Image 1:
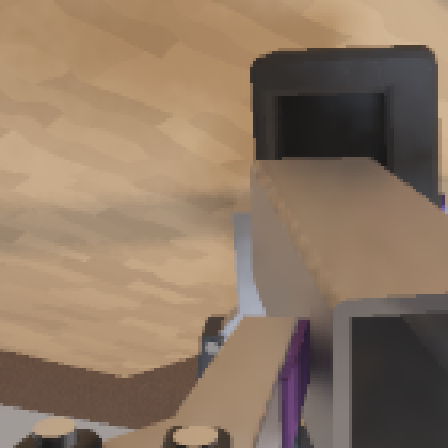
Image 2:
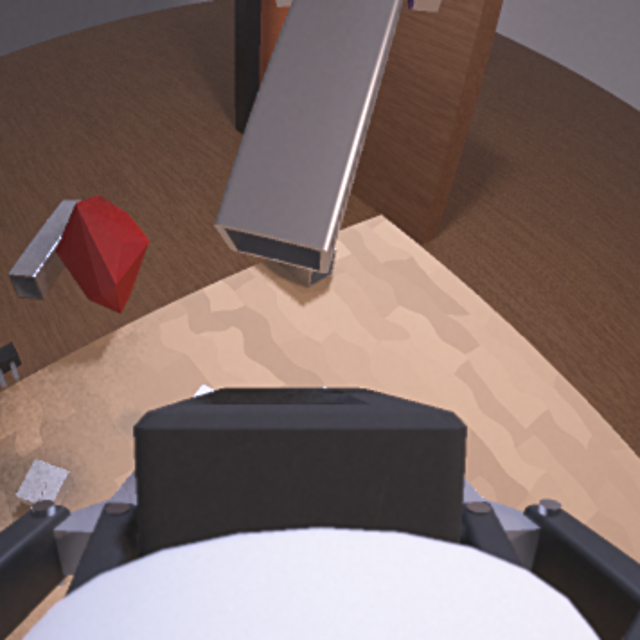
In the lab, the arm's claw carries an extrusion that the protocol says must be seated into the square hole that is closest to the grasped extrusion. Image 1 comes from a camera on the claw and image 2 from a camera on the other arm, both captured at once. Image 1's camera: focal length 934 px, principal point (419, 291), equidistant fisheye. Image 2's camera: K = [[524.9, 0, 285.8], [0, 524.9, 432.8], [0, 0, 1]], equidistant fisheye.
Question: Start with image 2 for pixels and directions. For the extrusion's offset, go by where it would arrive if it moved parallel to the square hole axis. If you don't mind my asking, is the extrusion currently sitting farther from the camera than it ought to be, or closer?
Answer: closer
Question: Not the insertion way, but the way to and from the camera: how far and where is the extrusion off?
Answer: 10 mm too close to the camera
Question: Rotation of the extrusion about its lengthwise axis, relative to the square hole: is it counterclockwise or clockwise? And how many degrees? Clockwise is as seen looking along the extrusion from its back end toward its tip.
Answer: 3.1° clockwise
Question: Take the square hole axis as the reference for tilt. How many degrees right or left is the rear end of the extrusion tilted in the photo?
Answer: 15.4° right.
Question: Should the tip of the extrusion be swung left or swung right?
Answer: It should be swung right.
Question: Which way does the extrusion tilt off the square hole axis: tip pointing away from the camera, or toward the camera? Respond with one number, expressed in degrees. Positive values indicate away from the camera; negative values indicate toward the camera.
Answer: 0.4
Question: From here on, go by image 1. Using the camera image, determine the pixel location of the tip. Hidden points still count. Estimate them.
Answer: (313, 220)
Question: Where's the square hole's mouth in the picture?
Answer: (329, 150)
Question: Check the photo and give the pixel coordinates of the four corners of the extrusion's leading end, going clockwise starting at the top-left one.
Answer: (250, 160), (375, 156), (373, 277), (252, 283)
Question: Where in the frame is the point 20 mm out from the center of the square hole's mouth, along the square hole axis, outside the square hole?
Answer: (322, 163)
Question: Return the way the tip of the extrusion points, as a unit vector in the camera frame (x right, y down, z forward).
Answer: [-0.27, -0.29, 0.92]
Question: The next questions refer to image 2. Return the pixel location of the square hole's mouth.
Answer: (278, 390)
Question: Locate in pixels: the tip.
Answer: (275, 250)
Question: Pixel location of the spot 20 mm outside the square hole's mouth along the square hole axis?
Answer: (278, 321)
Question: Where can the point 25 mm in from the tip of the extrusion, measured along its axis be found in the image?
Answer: (299, 169)
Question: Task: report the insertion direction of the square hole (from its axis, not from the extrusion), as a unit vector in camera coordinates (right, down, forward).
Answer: [0.00, 0.99, 0.12]
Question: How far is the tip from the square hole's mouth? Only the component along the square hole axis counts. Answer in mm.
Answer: 39 mm
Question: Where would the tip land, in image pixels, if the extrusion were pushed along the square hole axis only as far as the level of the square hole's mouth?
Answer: (275, 392)
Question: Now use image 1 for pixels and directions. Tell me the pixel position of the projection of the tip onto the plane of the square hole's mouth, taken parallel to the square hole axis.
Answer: (328, 187)
